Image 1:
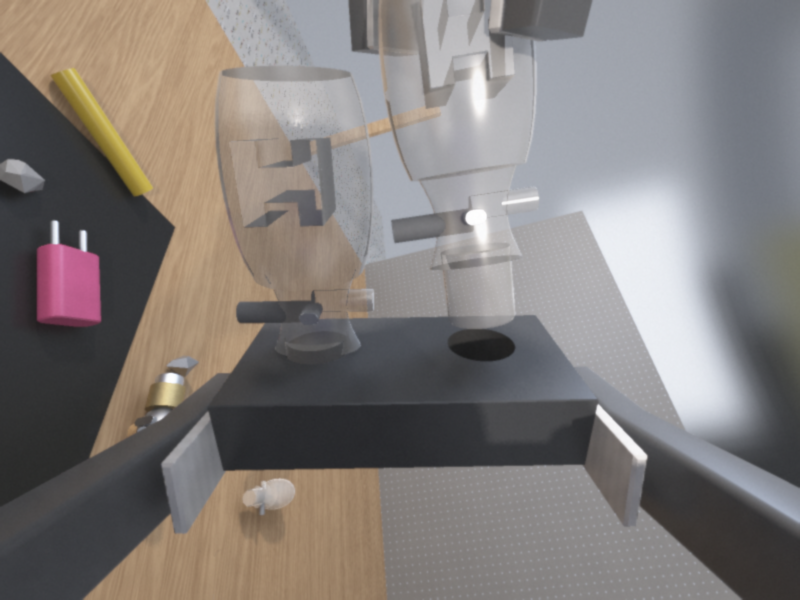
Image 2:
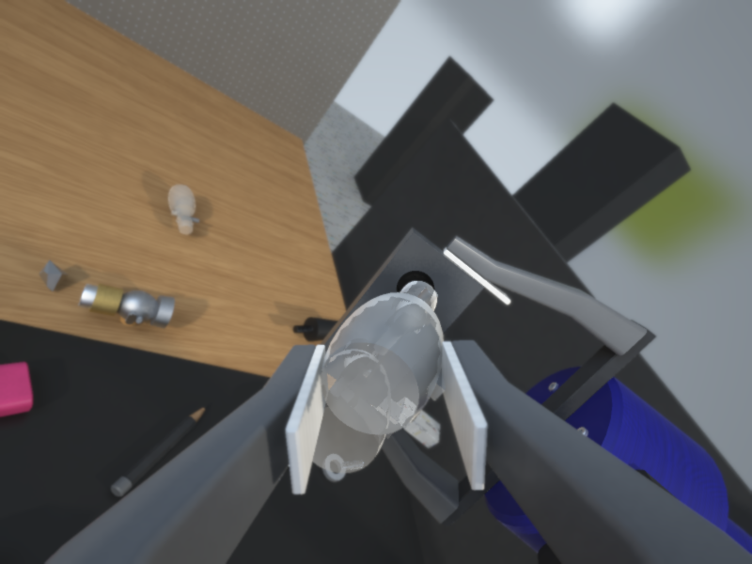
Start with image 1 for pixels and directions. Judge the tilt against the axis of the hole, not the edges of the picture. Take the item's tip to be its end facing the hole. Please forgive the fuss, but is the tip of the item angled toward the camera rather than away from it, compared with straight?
Yes
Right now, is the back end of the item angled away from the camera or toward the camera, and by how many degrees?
Away from the camera, 7.4 degrees
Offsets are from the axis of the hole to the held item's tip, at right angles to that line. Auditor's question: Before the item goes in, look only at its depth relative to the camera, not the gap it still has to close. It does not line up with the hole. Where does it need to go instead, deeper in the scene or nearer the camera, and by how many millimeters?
Deeper in the scene, 2 mm
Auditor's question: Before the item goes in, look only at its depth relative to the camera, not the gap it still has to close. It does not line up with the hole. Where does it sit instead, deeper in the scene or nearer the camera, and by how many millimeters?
Nearer the camera, 2 mm
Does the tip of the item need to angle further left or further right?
Further left
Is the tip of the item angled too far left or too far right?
Too far right
